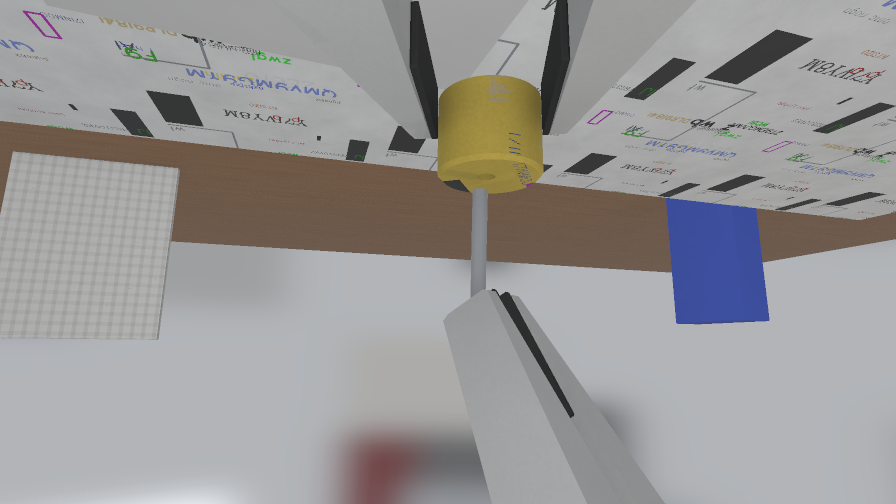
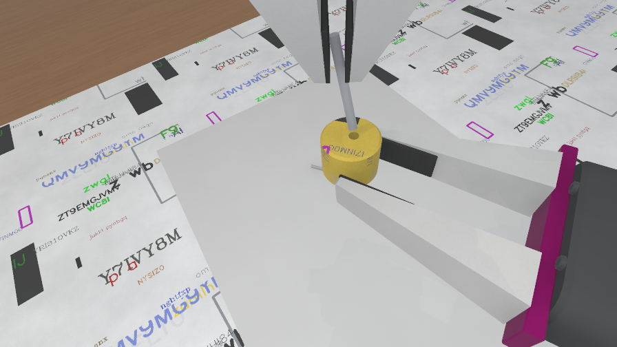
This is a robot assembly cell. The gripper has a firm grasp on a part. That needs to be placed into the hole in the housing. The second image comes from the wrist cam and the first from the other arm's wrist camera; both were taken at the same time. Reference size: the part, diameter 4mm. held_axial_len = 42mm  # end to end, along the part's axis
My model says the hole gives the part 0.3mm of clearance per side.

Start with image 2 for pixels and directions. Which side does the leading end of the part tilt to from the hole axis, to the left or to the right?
right
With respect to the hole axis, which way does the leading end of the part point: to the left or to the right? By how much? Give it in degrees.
right, 11°
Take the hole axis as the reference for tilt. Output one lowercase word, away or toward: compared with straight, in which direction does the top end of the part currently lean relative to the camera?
away
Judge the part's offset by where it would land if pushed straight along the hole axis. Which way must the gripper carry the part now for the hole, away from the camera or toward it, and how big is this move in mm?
Toward the camera, 2.1 mm.
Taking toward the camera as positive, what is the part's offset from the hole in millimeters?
-2.1 mm
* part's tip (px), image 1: (480, 189)
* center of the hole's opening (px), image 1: (486, 176)
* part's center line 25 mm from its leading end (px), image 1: (478, 284)
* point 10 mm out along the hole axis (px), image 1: (486, 214)
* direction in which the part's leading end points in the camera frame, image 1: [0.02, -1.00, -0.04]
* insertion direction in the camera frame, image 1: [0.01, -0.98, 0.20]
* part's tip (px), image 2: (352, 127)
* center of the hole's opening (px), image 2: (353, 135)
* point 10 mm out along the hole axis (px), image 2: (354, 119)
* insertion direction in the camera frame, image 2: [0.08, 0.60, 0.79]
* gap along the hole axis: 2.9 mm
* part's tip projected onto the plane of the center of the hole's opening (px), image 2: (352, 132)
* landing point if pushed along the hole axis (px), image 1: (480, 178)
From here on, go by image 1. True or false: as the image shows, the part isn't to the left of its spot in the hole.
False
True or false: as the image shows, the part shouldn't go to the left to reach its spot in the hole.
True
